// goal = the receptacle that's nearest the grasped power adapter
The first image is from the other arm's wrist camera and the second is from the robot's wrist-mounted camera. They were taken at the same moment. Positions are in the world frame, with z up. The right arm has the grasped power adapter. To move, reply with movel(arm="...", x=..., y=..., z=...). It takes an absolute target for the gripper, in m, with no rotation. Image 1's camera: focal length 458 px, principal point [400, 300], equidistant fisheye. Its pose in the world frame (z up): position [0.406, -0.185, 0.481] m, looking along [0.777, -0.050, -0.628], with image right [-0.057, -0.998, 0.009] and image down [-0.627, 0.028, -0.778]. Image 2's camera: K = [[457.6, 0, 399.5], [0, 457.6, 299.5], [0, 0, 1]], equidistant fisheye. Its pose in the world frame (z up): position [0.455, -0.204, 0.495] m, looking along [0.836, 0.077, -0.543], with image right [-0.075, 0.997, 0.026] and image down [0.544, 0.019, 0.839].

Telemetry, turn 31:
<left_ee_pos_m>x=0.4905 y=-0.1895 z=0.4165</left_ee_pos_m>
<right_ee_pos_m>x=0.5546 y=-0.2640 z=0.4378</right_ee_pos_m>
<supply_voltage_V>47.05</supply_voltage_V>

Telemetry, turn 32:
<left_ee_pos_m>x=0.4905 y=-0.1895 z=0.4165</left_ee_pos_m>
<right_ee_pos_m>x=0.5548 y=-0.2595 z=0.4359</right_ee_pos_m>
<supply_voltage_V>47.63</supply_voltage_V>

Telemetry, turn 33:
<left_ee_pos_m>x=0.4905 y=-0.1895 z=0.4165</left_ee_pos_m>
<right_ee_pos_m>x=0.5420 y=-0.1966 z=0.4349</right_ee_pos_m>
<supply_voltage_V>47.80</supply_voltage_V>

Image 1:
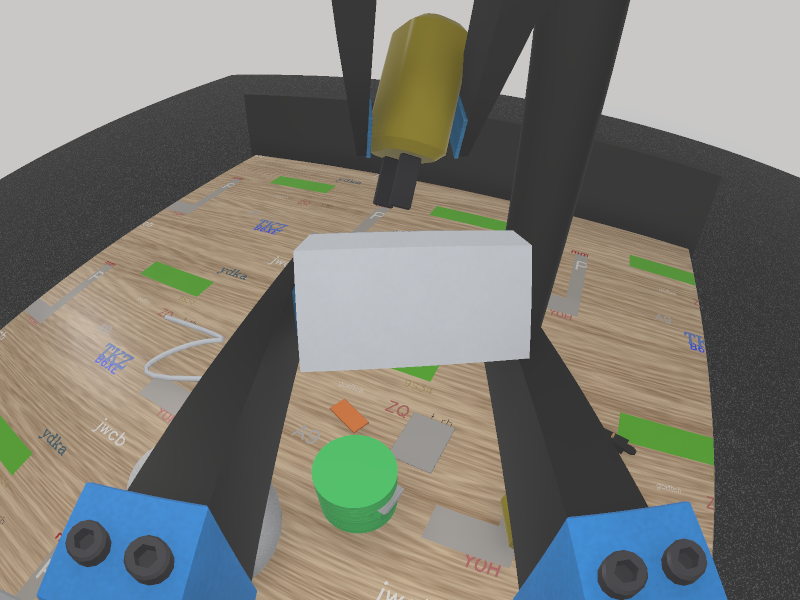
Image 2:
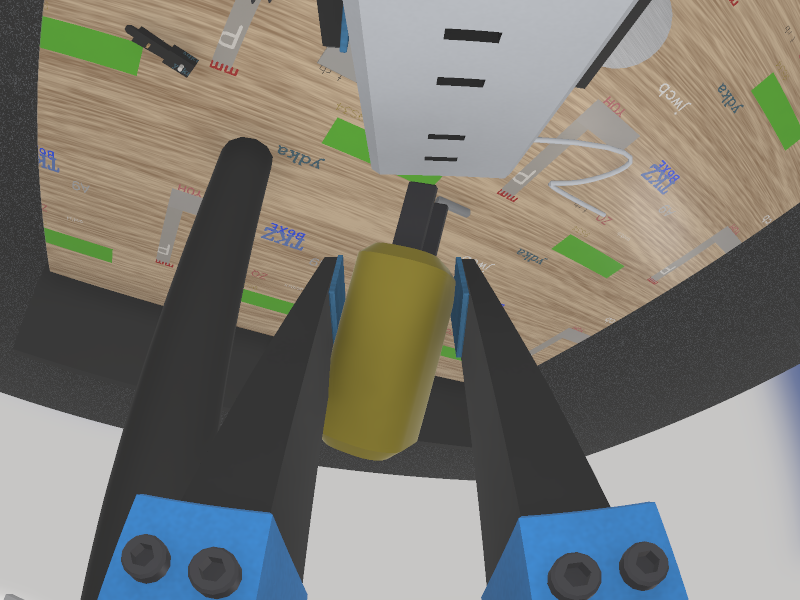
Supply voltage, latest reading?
47.80 V

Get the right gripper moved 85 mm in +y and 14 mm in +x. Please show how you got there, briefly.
Now at x=0.5420 y=-0.1966 z=0.4349
Move by x=0.0140 y=0.0850 z=0.0000
x: 0.5420 + 0.0140 = 0.5560
y: -0.1966 + 0.0850 = -0.1116
z: 0.4349 + 0.0000 = 0.4349
=> movel(arm="right", x=0.5560, y=-0.1116, z=0.4349)

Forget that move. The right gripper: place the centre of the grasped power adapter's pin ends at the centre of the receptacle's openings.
movel(arm="right", x=0.5293, y=-0.1953, z=0.4340)
